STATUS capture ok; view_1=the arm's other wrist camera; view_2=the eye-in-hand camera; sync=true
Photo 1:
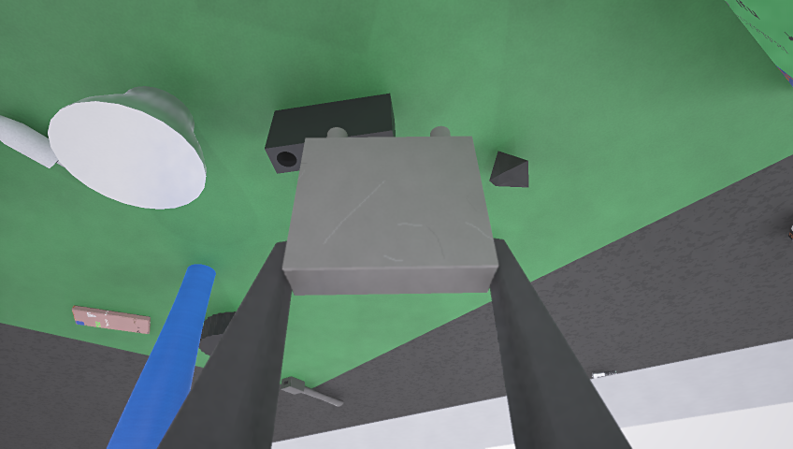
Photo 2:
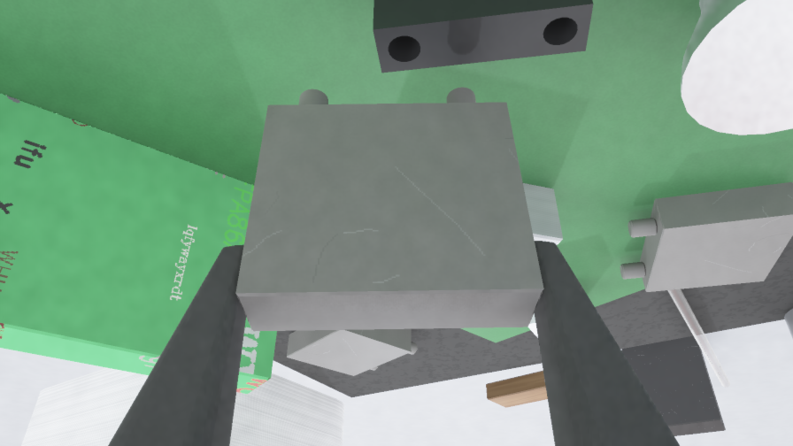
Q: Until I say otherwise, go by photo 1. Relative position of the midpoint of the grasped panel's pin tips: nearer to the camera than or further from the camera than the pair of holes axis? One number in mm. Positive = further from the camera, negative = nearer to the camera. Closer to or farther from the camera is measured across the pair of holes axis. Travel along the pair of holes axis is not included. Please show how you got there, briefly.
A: Photo 1: leading end at (388, 133), pair of holes at (331, 153)
Photo 2: leading end at (387, 97), pair of holes at (481, 40)
Let g be the gap along the axis, d the offset away from photo 1's camera, and s the offset to the right in photo 1
s ≈ 19.0 mm
In photo 1 it looks -8.5 mm out along the axis: 0.64 g + 0.76 d - 0.08 s = -8.5
In photo 2 it looks 8.7 mm out along the axis: 0.63 g - 0.74 d - 0.24 s = 8.7
Solving: g = 5.2 mm, d = -13.5 mm
Final answer: -13.5
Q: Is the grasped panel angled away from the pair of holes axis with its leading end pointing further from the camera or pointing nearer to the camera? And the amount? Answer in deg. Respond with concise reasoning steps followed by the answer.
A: If it were straight, the grasped panel would be seen about 37° from end-on
It's seen about 40° from end-on
Its back end leans 40 - 37 = 3° further from the camera, so its leading end points nearer to the camera
Final answer: Nearer, 3°
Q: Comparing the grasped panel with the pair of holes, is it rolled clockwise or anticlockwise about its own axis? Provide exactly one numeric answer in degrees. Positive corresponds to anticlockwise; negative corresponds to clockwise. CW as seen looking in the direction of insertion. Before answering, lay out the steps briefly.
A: Across its leading end, its midline runs from (327, 134) to (449, 132)
Matched to the pair of holes, that would run from (329, 140) to (449, 125)
So it's rolled about 8° clockwise
Final answer: -8
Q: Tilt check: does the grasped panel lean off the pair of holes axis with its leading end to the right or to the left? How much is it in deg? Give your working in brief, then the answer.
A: Leading end at (388, 133)
50 mm back along its center line: (390, 265)
If it were straight, that would be at (394, 259)
The difference has a component of 3.3 px to the left
At about 4.05 px/mm, that's 3.3 / 4.05 = 0.8 mm
Its back end leans asin(0.8 / 50) = 1° that way, so its leading end points to the right
Final answer: Right, 1°
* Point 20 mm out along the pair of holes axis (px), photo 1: (328, 193)
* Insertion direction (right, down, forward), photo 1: [-0.04, -0.76, 0.64]
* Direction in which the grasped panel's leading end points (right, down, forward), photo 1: [-0.01, -0.80, 0.60]
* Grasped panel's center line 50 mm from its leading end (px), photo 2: (390, 289)
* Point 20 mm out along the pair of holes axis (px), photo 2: (489, 107)
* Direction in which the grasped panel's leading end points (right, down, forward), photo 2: [-0.01, -0.80, 0.60]
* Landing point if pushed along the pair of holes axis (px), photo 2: (387, 81)
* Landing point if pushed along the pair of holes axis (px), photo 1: (388, 123)
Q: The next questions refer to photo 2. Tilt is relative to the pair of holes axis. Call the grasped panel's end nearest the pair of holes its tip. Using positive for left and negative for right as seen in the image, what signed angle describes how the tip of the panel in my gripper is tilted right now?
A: 2°
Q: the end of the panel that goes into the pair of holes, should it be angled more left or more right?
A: right
